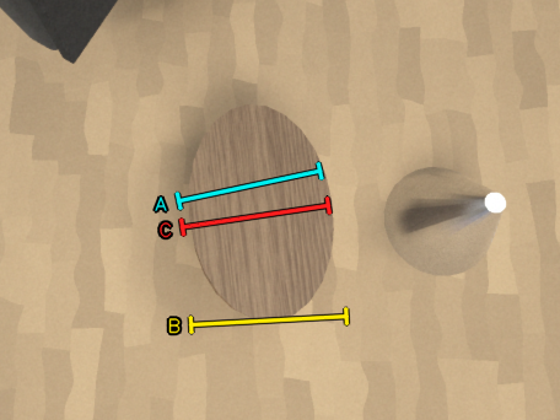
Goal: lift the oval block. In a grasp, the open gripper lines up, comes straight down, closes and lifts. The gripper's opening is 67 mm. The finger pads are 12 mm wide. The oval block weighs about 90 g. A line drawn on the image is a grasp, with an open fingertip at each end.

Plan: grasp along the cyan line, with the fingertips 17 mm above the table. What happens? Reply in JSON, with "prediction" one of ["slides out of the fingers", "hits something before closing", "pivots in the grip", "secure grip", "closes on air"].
{"prediction": "secure grip"}
